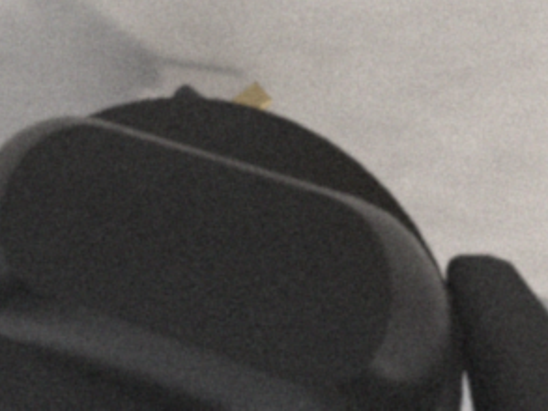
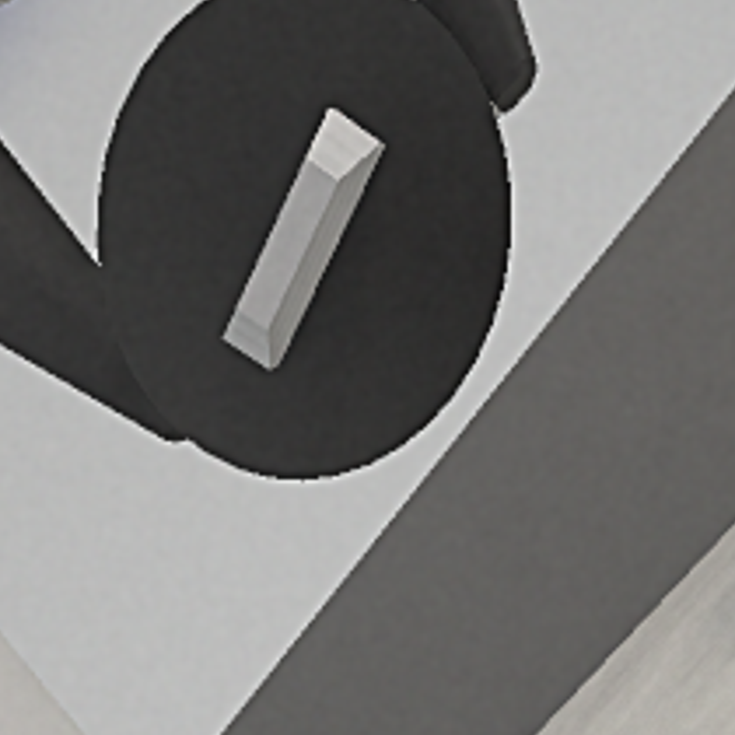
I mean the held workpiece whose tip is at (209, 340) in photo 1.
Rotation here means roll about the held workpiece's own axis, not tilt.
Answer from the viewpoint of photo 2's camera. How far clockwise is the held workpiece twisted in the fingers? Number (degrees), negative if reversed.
-16.1

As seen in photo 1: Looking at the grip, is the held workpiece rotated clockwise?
Yes
